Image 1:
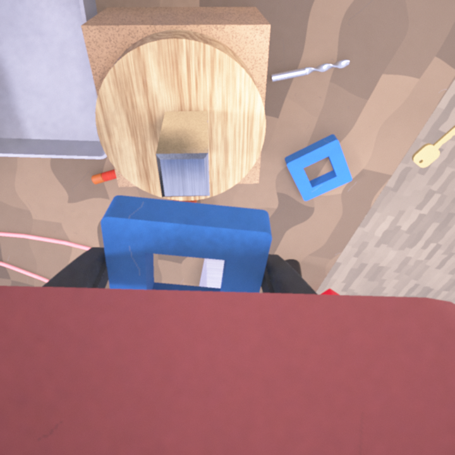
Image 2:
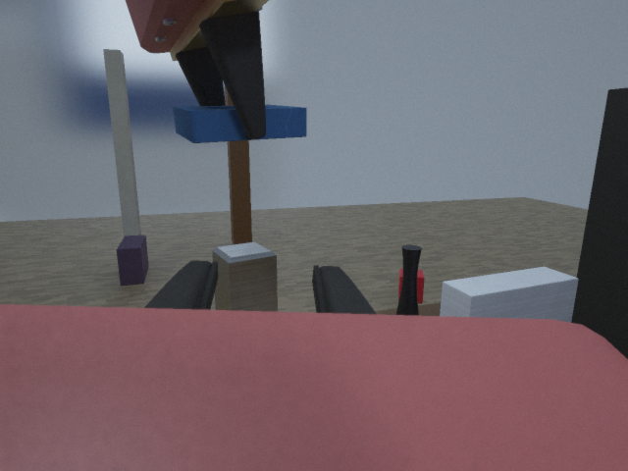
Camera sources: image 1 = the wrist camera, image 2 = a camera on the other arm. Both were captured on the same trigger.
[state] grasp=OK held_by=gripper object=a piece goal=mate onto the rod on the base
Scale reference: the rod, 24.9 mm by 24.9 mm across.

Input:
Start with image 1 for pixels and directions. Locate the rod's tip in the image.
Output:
(183, 178)
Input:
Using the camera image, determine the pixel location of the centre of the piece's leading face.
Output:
(188, 260)
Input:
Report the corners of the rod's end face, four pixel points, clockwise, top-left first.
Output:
(160, 159), (204, 158), (205, 195), (165, 196)
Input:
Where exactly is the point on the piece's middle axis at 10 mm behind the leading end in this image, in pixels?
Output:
(185, 279)
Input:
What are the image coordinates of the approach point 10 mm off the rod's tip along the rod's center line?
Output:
(183, 189)
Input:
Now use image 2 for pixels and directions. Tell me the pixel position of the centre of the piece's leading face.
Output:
(238, 134)
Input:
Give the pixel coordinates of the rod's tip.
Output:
(243, 249)
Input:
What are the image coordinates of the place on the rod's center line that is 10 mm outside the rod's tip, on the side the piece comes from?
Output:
(242, 230)
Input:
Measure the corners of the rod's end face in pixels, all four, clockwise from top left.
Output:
(216, 247), (254, 241), (271, 251), (231, 257)
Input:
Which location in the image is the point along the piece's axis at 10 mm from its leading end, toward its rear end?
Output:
(236, 113)
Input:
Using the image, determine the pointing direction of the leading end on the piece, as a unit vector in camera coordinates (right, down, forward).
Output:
[0.01, 0.94, 0.33]
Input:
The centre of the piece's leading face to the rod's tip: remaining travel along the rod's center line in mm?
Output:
57 mm
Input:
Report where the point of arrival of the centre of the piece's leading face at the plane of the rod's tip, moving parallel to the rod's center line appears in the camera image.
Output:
(242, 247)
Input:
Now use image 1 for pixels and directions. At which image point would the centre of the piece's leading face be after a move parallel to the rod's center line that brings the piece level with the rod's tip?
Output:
(192, 179)
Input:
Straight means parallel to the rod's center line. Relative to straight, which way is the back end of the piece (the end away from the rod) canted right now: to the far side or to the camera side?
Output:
Camera side
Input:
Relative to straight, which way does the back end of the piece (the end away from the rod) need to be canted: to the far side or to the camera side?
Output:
Far side
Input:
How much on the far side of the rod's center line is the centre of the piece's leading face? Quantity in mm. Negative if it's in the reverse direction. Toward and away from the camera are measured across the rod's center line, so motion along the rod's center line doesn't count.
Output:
0
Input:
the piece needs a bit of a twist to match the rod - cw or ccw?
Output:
ccw
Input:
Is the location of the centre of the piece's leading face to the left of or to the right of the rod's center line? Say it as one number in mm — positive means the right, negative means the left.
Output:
4
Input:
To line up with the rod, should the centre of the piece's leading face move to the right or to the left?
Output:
Left
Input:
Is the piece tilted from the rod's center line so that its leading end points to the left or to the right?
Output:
Right
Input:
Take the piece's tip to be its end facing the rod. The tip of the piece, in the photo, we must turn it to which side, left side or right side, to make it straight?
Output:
left
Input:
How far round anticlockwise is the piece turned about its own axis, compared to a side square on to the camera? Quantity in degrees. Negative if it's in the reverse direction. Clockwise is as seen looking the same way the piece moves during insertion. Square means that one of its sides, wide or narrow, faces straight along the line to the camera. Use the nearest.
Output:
5
